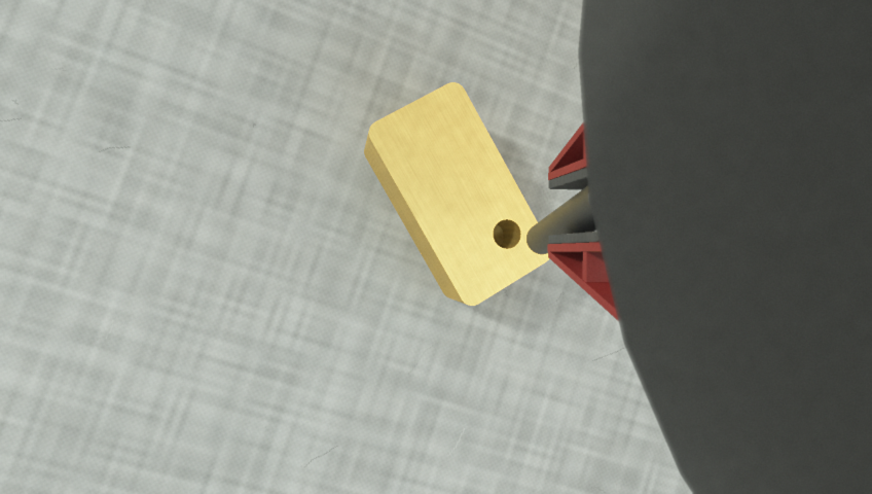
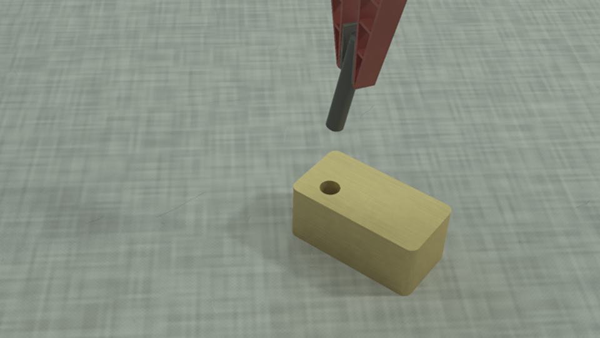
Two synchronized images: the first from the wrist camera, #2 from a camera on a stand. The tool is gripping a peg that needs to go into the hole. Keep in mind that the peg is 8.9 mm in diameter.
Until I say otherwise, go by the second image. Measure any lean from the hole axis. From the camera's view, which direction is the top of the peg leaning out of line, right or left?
Right

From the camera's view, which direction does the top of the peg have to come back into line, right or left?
Left
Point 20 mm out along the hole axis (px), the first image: (527, 231)
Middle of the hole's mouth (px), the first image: (507, 234)
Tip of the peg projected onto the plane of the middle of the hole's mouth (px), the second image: (330, 182)
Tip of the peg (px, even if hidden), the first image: (540, 239)

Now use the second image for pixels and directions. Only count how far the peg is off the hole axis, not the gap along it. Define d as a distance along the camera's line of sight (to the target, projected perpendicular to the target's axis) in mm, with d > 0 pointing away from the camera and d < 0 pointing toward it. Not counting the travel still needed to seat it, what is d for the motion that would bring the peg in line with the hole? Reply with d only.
-3.7
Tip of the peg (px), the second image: (334, 127)
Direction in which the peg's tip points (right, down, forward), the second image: [-0.19, 0.69, 0.70]
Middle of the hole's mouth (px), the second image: (329, 187)

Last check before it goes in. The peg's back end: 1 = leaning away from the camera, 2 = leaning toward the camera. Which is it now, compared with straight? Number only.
2

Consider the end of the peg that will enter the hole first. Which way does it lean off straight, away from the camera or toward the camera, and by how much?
Away from the camera, 3°
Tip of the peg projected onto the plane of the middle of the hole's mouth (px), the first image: (502, 243)
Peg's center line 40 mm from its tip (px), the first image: (588, 211)
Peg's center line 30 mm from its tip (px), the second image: (348, 78)
